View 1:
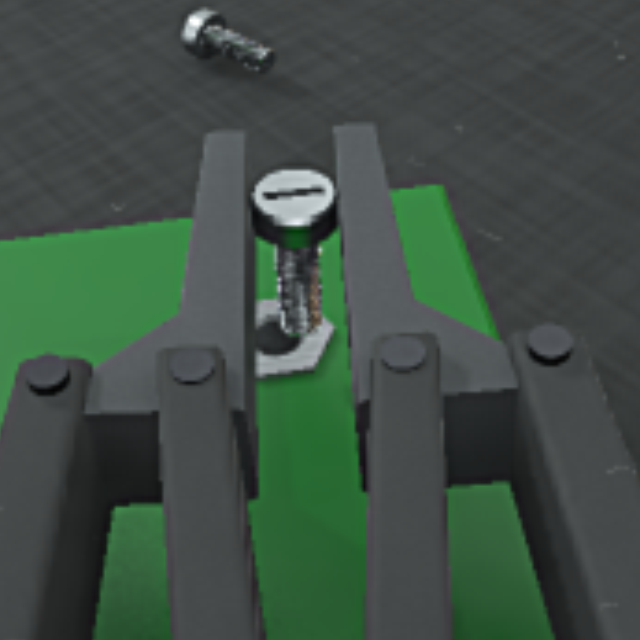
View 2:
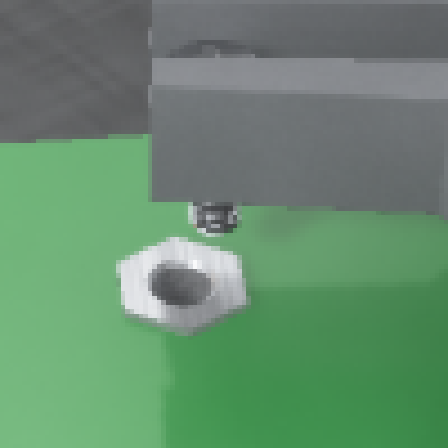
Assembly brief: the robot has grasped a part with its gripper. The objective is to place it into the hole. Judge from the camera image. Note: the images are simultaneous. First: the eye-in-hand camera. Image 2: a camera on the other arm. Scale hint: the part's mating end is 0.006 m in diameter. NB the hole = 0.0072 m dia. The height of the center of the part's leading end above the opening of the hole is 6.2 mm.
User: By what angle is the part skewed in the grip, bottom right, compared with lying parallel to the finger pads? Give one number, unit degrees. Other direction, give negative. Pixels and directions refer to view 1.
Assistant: -1
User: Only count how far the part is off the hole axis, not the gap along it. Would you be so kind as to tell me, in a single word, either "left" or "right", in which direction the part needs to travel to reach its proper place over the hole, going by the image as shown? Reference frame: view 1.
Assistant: left
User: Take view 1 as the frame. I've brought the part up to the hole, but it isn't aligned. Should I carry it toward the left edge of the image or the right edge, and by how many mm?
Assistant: The left edge, 4 mm
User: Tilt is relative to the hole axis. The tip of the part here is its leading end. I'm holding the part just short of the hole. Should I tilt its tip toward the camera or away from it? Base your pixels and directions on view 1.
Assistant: Away from the camera.
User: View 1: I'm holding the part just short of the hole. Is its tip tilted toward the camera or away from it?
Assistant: Toward the camera.
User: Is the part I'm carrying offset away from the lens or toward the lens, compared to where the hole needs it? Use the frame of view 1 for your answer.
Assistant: It's offset toward the lens.
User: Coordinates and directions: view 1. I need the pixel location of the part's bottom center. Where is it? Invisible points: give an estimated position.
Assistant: (301, 322)
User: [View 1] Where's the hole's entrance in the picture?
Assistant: (276, 334)
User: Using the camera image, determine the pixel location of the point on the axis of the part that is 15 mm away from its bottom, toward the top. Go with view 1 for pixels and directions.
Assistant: (296, 240)
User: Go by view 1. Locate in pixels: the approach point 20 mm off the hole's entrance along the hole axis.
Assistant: (265, 232)
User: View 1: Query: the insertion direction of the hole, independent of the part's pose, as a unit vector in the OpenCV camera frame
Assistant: [-0.01, 0.82, 0.58]
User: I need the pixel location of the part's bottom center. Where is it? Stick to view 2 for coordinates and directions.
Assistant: (215, 221)
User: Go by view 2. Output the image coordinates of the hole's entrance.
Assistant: (182, 282)
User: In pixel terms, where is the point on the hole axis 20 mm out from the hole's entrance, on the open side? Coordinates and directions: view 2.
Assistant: (185, 150)
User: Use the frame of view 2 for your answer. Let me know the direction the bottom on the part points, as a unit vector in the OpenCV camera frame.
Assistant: [0.07, 0.79, 0.61]
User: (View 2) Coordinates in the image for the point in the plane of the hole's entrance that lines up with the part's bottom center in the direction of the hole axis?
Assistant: (214, 261)
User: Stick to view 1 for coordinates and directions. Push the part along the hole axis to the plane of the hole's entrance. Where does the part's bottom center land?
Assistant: (304, 352)
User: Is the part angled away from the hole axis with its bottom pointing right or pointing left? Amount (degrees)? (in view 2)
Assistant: Unclear from this view: probably between 18° left and 10° right. A closer look or another angle would help.
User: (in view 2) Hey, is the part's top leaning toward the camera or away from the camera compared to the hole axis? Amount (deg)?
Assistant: Can't tell exactly from this view: probably between 6° toward and 22° away. I'd look again from closer, or from another side.
